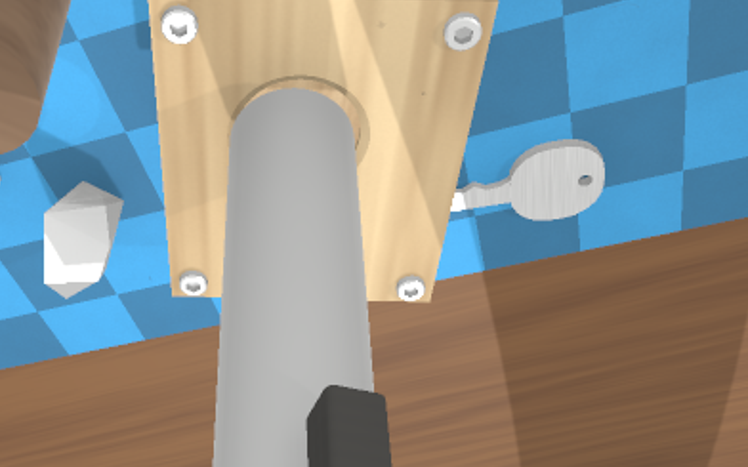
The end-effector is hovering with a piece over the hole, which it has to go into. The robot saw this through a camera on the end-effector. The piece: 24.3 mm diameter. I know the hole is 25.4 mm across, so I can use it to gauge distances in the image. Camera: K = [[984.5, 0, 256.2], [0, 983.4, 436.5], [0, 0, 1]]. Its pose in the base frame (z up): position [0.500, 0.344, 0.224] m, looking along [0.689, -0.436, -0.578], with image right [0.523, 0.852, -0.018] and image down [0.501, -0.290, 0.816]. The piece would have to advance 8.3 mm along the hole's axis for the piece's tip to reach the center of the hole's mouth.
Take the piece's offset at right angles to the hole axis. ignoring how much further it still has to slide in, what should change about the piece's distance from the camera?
make it farther

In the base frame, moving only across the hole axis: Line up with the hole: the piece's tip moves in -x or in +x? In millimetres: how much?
5.1 mm +x

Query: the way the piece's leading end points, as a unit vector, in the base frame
[0.04, -0.03, -1.00]

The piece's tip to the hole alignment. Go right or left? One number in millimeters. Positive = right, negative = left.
1.3

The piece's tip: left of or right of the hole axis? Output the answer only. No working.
Left

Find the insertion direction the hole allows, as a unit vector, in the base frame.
[0.00, 0.00, -1.00]

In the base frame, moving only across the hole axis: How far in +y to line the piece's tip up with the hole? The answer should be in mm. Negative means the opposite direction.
-1.3

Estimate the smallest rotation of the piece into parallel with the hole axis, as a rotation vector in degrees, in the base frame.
[2, 2, 0]

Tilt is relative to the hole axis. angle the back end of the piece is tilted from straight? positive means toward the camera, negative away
+3°

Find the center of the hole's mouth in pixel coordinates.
(298, 137)

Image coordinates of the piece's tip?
(291, 143)

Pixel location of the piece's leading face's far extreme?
(292, 193)

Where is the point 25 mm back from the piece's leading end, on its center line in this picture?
(293, 227)

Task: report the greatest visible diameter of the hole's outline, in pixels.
124

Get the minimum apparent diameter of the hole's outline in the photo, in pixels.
102

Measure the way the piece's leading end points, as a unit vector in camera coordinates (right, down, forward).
[0.01, -0.79, 0.62]

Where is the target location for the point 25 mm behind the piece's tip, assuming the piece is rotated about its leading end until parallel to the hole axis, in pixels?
(292, 232)

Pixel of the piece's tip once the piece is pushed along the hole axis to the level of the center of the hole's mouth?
(291, 117)
